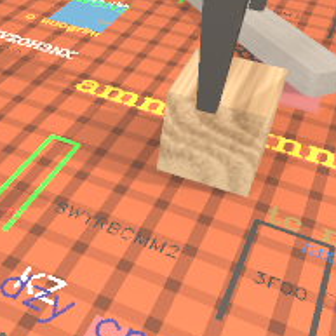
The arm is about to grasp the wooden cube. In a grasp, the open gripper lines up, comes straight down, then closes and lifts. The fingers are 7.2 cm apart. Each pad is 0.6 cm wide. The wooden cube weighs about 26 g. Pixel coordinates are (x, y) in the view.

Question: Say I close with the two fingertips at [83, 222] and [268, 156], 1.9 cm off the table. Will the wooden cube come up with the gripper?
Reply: No
